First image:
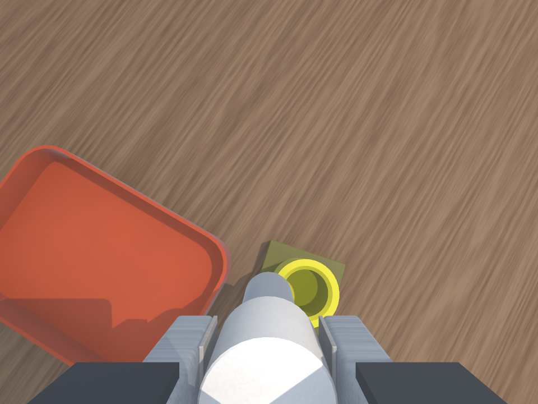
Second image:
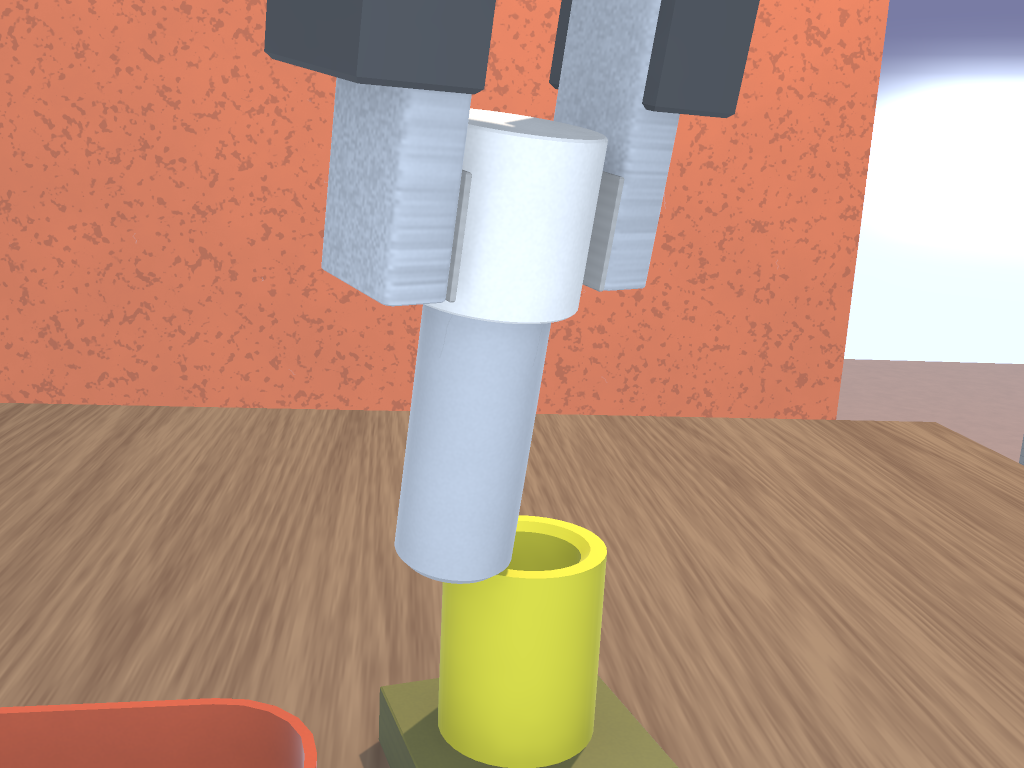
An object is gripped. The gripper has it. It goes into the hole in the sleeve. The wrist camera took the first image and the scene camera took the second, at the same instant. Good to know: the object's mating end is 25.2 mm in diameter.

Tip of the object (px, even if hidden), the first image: (268, 294)
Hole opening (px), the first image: (305, 293)
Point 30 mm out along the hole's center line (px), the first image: (314, 302)
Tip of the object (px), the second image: (452, 556)
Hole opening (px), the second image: (525, 544)
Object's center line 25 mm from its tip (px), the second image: (467, 451)
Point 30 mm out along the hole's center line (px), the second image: (532, 417)
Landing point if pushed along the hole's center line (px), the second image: (452, 564)
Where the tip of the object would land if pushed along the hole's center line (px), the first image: (268, 293)

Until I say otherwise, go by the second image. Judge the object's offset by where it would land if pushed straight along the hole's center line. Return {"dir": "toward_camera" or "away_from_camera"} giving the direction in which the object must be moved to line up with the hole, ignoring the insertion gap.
{"dir": "away_from_camera"}

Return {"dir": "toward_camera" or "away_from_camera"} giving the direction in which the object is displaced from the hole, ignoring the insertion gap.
{"dir": "toward_camera"}

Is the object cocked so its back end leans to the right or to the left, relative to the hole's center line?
Right

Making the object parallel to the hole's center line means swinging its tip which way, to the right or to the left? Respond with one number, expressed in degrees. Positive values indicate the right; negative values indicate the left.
6

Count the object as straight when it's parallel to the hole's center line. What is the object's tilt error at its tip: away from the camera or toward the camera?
The tip is off by 8° away from the camera.

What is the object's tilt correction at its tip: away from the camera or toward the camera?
The tip needs 8° toward the camera.

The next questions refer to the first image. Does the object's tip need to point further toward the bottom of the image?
Yes

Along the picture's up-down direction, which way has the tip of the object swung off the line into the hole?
Upward

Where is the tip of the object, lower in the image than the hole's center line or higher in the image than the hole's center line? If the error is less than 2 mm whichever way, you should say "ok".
ok

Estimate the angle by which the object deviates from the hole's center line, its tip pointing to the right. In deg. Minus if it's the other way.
1

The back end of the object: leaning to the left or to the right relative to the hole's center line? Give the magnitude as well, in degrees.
1° left
